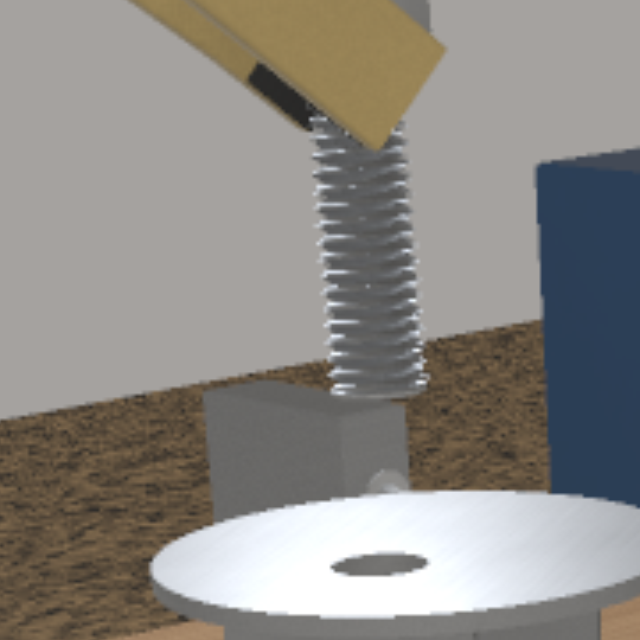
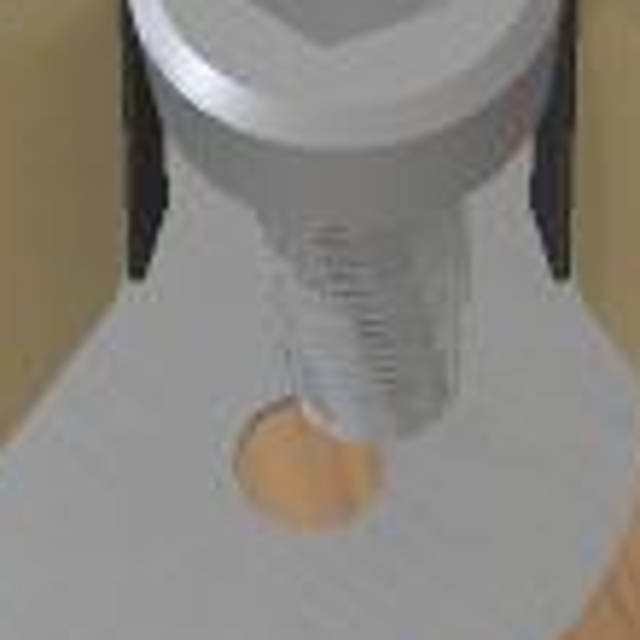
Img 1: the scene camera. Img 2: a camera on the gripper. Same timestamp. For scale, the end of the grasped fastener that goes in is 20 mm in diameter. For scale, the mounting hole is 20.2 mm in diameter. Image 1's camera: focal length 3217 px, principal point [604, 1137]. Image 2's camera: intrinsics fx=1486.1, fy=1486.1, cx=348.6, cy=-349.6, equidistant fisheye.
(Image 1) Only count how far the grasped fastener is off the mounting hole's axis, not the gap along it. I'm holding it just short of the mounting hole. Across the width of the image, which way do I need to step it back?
To the left.
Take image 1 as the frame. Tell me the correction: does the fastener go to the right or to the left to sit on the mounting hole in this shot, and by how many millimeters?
To the left, 2 millimeters
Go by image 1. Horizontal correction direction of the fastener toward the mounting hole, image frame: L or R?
L
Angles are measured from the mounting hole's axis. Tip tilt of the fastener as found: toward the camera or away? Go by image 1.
As found, the tip is tilted 2.2° toward the camera.
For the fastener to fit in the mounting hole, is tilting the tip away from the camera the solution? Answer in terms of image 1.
Yes
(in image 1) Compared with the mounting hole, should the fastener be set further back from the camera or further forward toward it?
Further back
